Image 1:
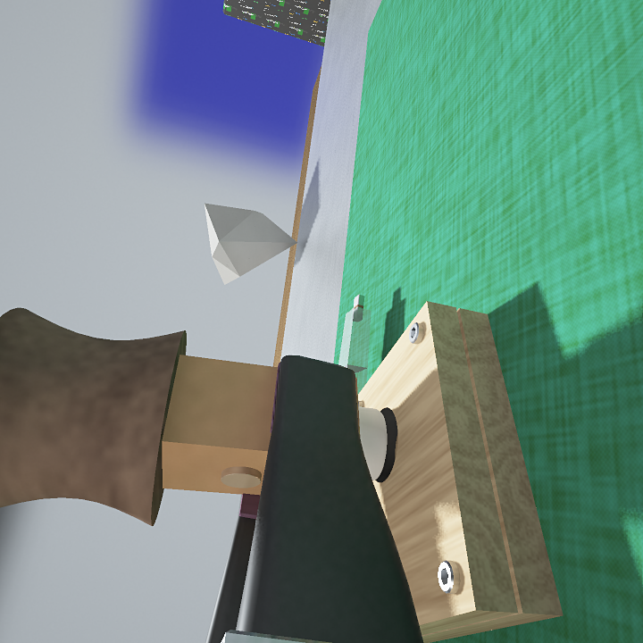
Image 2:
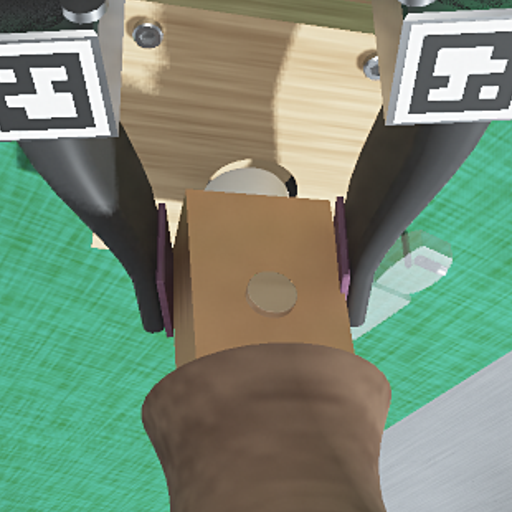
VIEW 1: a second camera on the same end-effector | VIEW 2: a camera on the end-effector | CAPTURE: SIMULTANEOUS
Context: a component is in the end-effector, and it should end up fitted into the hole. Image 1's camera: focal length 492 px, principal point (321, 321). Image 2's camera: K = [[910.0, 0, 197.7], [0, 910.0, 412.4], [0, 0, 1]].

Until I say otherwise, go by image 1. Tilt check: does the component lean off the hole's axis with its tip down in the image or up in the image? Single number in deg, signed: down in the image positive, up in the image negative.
-2
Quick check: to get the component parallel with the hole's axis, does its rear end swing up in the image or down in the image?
up
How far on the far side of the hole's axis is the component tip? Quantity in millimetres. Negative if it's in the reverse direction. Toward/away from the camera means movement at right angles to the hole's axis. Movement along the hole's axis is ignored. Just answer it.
-2.3
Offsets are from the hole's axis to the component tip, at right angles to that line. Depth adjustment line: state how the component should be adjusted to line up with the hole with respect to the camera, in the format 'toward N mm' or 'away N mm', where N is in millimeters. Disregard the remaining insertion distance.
away 2.3 mm
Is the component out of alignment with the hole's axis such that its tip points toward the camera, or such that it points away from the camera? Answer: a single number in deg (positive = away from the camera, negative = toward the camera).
-2
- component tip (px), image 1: (375, 444)
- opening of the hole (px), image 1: (382, 444)
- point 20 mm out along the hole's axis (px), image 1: (304, 433)
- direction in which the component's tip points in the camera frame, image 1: [0.97, 0.15, 0.19]
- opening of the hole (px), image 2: (251, 192)
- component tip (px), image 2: (243, 197)
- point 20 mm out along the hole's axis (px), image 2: (254, 273)
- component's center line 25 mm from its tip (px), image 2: (254, 301)
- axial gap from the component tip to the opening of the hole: 2.8 mm
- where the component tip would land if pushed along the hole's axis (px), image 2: (243, 186)
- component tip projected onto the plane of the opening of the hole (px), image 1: (385, 446)
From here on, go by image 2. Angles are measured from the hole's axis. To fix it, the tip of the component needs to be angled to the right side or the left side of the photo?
It needs to be angled to the right side.
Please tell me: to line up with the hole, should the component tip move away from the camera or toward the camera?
away
